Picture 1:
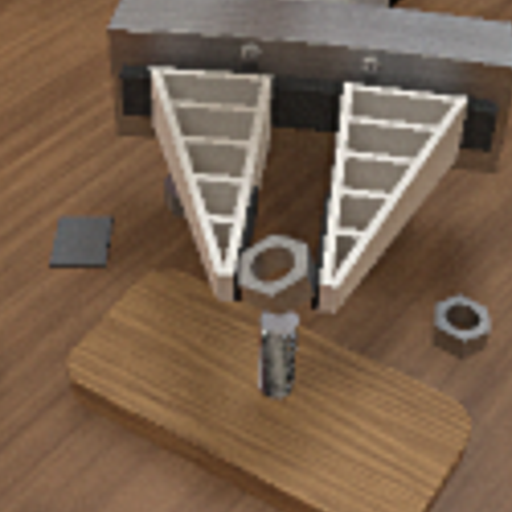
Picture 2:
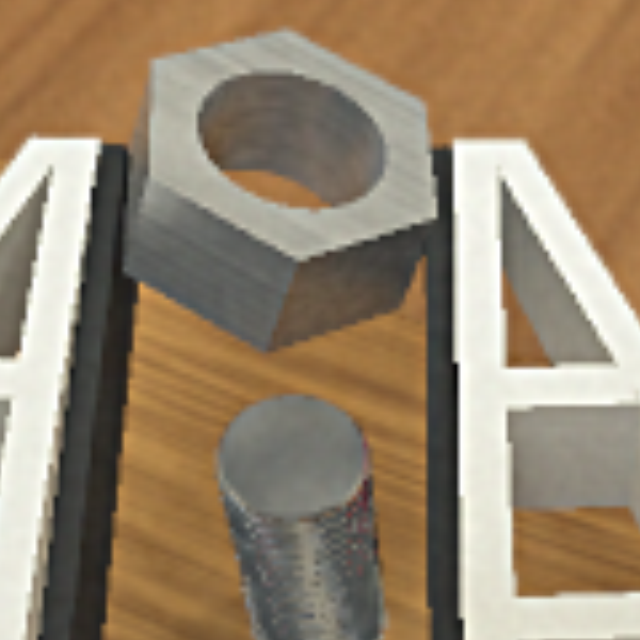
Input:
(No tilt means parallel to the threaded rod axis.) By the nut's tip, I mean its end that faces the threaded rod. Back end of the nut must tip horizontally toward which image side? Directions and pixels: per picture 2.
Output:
Left
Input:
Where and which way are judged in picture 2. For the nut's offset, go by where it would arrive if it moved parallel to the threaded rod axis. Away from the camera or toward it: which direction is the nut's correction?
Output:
Toward the camera.
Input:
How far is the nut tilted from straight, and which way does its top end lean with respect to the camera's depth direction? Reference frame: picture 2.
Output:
5 degrees, top end away from the camera
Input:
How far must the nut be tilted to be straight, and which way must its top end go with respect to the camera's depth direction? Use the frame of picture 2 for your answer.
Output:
5 degrees, top end toward the camera
